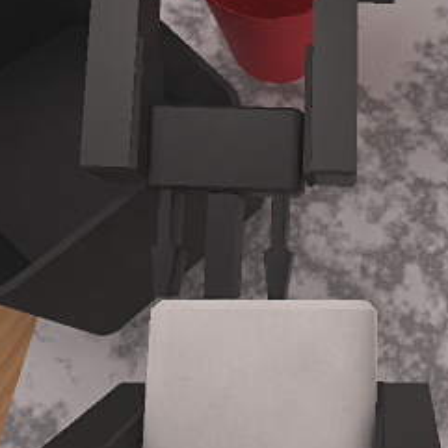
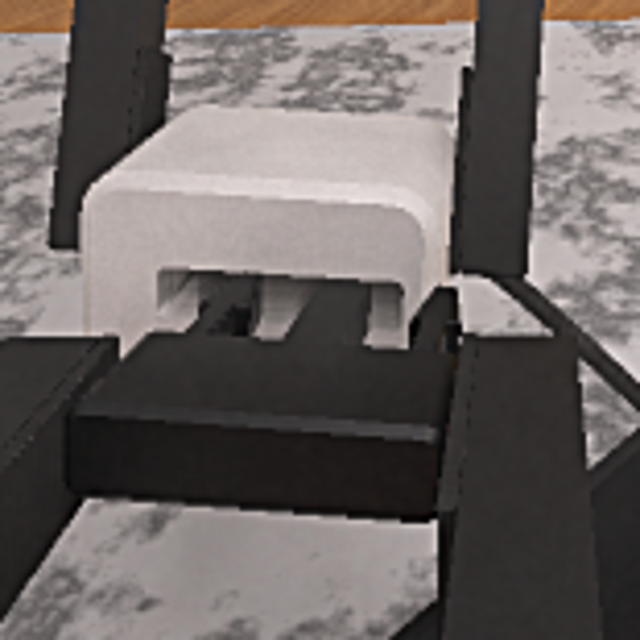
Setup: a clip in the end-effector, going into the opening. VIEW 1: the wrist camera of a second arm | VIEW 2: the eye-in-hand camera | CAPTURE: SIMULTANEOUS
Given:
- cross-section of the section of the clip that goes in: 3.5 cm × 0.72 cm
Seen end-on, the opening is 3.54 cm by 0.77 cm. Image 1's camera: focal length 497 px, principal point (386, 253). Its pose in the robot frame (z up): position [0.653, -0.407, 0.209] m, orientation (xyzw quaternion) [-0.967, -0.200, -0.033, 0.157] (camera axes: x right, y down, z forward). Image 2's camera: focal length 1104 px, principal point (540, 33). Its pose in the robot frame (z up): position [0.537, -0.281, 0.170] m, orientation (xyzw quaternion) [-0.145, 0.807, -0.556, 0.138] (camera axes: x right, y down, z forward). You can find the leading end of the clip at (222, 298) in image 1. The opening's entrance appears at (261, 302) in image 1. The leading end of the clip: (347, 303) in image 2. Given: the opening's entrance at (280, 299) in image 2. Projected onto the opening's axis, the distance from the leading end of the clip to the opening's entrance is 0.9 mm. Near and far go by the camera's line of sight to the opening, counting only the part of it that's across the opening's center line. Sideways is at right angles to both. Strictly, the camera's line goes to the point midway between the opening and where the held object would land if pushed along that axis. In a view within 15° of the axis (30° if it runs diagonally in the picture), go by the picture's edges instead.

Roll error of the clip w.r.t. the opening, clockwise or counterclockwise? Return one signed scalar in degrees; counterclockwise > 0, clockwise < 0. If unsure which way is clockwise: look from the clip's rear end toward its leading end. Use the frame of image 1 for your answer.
0
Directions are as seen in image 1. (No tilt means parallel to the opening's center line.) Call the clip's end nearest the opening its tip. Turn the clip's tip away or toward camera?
toward
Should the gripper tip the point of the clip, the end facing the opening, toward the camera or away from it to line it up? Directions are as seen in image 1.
Toward the camera
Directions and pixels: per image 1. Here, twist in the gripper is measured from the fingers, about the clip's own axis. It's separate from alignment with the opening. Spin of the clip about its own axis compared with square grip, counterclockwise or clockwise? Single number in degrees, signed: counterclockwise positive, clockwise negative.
-4
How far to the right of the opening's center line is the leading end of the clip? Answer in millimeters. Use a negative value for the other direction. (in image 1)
-10
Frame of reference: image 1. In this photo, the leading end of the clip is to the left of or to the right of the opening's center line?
Left
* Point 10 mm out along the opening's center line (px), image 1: (262, 263)
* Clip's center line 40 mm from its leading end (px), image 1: (229, 142)
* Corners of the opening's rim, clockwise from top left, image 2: (156, 267), (404, 282), (401, 332), (156, 317)
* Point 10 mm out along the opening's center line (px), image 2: (263, 331)
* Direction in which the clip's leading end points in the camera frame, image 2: [0.02, -0.09, 1.00]
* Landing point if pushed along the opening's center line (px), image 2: (348, 300)
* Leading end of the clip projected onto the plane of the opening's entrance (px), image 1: (222, 301)
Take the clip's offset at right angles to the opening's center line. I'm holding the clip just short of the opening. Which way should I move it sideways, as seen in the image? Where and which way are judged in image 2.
Left.
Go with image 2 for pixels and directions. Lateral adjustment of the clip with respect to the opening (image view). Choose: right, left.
Left
